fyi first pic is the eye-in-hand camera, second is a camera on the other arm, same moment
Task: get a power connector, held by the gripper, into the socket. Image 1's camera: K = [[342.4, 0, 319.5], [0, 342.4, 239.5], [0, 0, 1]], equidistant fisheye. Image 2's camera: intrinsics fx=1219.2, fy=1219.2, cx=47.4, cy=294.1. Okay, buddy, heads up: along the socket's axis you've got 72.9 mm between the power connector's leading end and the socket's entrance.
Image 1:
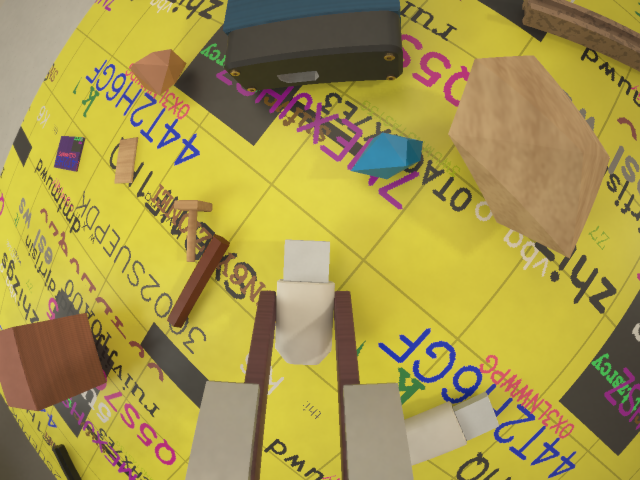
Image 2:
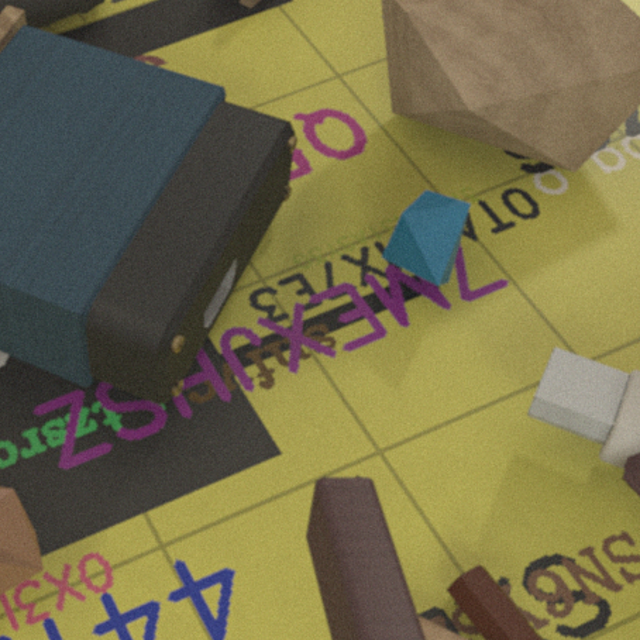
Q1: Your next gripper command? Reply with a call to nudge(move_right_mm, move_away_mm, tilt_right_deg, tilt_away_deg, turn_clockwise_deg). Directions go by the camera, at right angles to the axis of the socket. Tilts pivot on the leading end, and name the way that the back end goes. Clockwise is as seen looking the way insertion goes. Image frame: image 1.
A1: nudge(-5.6, 3.7, 2, 1, -13)
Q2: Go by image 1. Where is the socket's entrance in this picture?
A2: (298, 77)
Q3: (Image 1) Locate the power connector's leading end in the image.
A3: (307, 240)
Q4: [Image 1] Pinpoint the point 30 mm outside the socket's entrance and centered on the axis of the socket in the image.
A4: (296, 139)
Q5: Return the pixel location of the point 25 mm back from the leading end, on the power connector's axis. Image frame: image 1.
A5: (305, 302)
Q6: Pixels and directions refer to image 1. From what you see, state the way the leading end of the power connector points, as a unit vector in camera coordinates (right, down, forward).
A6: [0.04, -1.00, 0.02]
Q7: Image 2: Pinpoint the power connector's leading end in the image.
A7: (539, 384)
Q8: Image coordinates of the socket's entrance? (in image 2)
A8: (220, 296)
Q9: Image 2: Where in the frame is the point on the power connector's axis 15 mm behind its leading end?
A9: (609, 411)
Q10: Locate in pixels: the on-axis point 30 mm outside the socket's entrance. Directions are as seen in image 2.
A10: (340, 341)
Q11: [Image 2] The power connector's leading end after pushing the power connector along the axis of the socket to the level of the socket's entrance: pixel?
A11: (231, 271)
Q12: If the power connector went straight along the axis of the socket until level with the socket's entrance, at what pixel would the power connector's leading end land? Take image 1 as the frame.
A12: (311, 73)
